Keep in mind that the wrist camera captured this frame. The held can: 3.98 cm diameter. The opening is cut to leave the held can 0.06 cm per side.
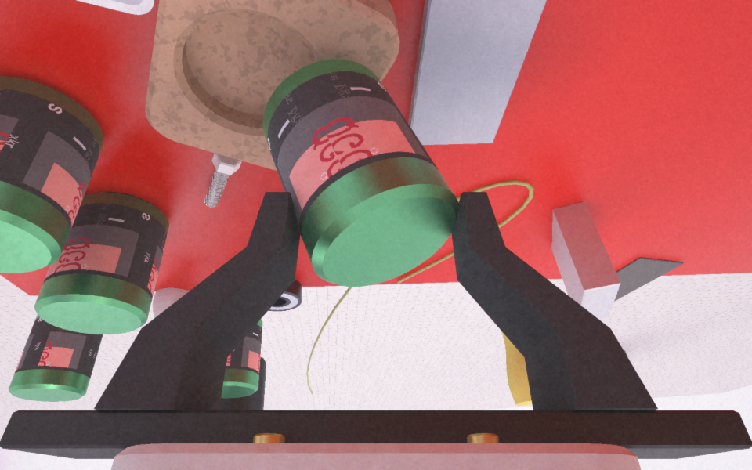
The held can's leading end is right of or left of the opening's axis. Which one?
Right
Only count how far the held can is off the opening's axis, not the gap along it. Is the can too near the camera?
No
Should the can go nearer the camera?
Yes
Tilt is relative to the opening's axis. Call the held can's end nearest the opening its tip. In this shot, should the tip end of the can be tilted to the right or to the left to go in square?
It should be tilted to the right.
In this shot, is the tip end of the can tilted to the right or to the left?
It's tilted to the left.
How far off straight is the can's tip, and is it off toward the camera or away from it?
4°, away from the camera
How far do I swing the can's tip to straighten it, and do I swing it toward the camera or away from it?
4°, toward the camera
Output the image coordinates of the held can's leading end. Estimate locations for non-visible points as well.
(325, 114)
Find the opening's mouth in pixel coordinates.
(253, 81)
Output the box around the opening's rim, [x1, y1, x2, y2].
[180, 16, 320, 131]
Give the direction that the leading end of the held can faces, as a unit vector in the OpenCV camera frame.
[-0.37, -0.77, 0.51]
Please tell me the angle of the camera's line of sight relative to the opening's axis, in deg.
38°
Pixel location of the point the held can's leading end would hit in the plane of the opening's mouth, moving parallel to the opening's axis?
(324, 98)
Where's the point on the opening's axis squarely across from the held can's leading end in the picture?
(251, 98)
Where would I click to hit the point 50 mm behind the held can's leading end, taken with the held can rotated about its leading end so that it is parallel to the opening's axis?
(327, 250)
